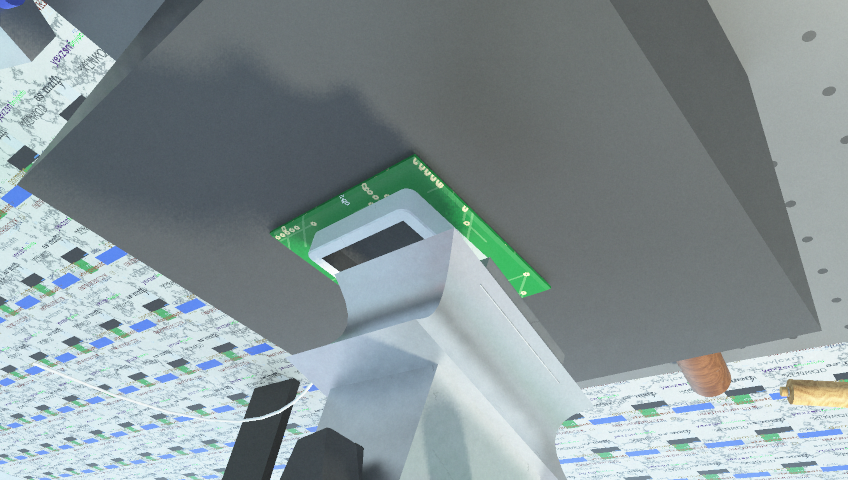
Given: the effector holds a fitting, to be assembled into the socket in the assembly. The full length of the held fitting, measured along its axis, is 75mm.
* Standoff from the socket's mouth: 23.8 mm
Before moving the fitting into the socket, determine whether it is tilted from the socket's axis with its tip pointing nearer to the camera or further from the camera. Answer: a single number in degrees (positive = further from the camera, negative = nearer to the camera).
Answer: 7
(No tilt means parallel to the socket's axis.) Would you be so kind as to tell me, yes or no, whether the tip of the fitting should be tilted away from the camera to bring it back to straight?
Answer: No
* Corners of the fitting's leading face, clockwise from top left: (387, 291), (490, 256), (560, 348), (457, 370)
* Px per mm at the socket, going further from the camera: 2.1
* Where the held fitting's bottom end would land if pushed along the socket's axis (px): (482, 241)
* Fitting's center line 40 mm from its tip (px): (420, 475)
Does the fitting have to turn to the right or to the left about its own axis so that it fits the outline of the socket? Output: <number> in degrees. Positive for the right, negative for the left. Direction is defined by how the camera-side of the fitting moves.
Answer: -1
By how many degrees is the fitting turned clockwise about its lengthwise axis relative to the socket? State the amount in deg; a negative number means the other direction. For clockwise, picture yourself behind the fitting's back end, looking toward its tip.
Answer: 1
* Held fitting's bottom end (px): (472, 319)
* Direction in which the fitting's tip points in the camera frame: [0.30, -0.63, 0.71]
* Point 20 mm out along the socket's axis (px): (385, 332)
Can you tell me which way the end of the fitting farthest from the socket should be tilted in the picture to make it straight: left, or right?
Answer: Right
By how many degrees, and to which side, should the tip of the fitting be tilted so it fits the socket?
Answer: 9° to the left
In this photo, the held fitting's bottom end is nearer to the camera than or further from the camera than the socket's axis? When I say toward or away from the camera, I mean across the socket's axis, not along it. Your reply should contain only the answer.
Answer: Nearer
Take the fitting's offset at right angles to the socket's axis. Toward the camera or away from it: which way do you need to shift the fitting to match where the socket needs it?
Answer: Away
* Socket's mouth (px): (399, 271)
